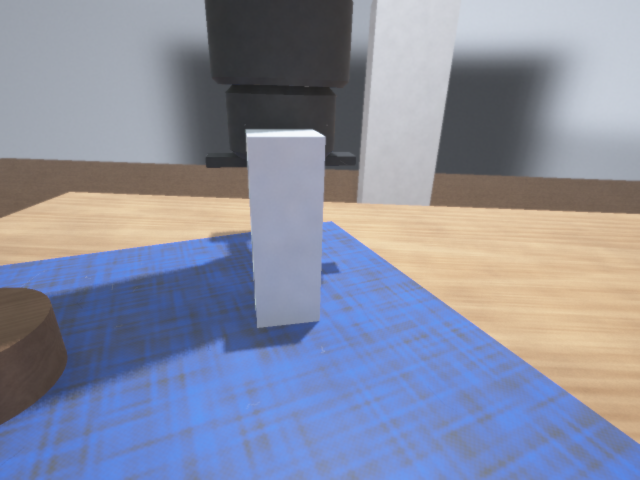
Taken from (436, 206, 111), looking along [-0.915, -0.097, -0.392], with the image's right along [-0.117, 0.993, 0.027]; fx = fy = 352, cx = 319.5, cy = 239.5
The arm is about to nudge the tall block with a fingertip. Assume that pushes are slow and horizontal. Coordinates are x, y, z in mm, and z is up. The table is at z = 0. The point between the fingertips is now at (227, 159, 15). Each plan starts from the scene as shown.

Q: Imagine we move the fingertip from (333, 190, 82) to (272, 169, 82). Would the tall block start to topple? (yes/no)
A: yes

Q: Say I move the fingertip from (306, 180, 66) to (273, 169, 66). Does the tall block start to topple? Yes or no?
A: Yes
